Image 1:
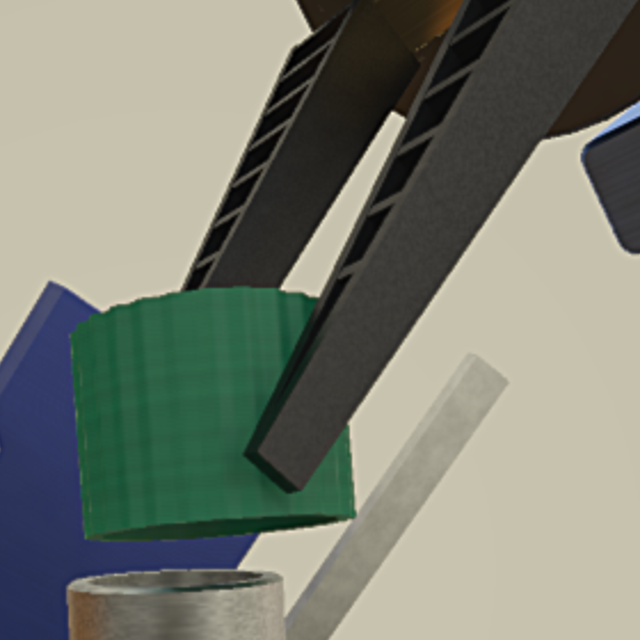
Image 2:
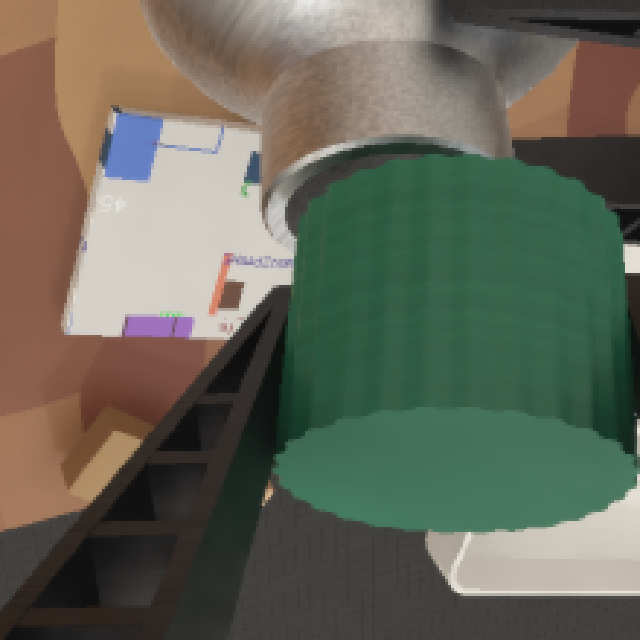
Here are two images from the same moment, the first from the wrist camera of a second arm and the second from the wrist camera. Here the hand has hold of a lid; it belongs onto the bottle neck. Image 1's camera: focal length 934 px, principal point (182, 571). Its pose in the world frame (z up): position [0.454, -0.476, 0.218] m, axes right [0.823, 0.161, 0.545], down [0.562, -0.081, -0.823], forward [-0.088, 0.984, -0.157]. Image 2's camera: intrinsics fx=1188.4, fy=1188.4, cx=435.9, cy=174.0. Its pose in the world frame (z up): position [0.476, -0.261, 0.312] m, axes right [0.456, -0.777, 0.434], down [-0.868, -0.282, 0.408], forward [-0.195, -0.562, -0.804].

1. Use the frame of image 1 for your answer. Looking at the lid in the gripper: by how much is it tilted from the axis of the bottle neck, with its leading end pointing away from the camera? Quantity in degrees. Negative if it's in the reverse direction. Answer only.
-6
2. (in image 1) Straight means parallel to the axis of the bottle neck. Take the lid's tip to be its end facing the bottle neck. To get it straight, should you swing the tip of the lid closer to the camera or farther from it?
farther
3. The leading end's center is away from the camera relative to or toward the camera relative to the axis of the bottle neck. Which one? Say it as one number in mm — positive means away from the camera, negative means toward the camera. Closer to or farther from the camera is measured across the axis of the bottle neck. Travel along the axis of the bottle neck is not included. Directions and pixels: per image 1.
-5
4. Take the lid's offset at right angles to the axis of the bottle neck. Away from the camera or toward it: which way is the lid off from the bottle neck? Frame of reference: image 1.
toward
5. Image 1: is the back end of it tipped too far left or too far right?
left
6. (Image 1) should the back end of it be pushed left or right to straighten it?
right
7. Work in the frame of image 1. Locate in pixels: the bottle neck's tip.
(175, 577)
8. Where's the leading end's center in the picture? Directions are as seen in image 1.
(219, 529)
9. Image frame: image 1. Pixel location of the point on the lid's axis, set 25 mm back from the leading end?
(206, 354)
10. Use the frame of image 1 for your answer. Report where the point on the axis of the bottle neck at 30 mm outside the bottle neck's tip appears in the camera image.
(167, 371)
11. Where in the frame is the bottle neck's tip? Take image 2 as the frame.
(391, 213)
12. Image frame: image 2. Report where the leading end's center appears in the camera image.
(459, 245)
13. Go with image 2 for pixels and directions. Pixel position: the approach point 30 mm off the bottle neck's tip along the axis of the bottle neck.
(408, 447)
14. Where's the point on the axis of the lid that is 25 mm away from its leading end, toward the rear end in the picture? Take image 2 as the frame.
(456, 449)
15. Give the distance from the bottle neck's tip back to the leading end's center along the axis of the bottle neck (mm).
7 mm
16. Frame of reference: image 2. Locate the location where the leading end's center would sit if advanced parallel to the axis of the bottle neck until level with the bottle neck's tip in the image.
(453, 194)
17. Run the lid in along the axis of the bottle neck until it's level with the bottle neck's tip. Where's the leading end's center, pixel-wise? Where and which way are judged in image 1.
(221, 579)
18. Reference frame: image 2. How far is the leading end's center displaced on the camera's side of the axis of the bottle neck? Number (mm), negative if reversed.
+3
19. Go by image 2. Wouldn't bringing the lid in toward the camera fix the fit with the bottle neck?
No
